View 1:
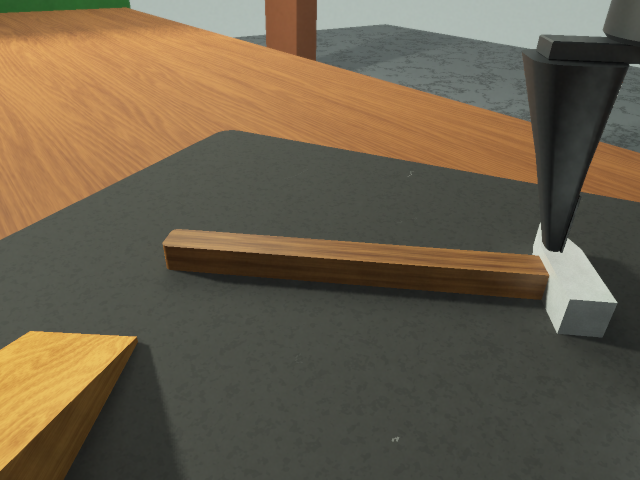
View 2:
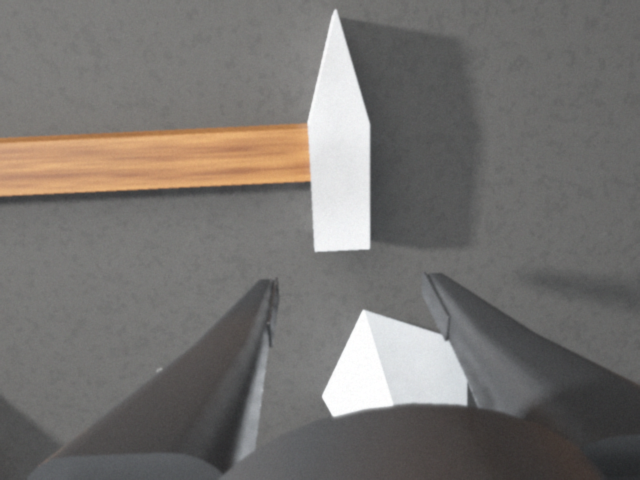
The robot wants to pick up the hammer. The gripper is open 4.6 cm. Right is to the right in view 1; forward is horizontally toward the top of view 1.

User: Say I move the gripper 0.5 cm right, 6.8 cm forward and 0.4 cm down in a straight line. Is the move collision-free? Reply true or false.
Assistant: true
